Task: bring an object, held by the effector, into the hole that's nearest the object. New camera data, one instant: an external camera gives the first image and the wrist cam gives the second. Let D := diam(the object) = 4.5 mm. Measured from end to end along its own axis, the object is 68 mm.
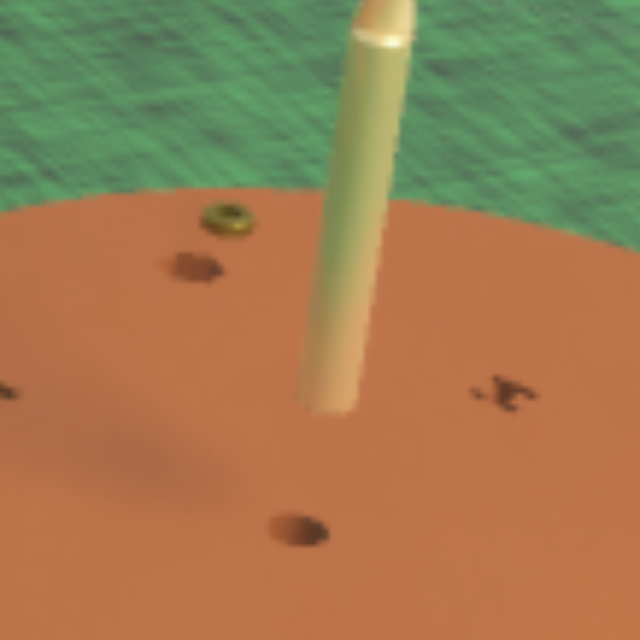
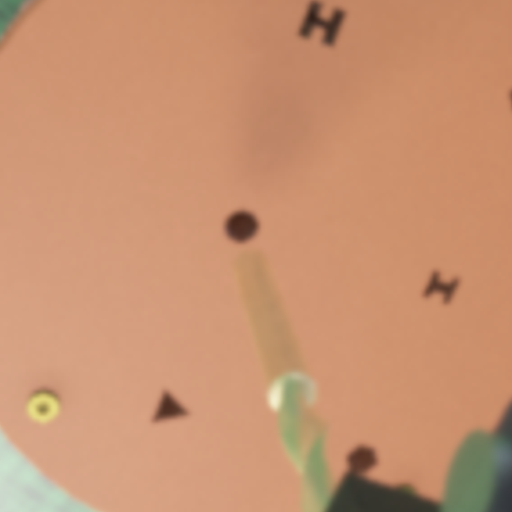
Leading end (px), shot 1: (324, 404)
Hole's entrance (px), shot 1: (297, 530)
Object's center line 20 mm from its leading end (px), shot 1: (361, 160)
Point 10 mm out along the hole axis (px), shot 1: (314, 412)
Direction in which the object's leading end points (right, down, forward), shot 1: [-0.08, 0.88, 0.46]
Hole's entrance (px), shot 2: (241, 226)
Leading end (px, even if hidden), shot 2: (250, 264)
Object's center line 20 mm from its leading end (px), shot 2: (276, 342)
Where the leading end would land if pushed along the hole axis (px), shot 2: (239, 231)
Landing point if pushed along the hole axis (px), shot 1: (304, 533)

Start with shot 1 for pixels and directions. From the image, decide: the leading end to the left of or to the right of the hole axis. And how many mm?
0.6 mm right

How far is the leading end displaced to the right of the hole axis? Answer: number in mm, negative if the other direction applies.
0.6
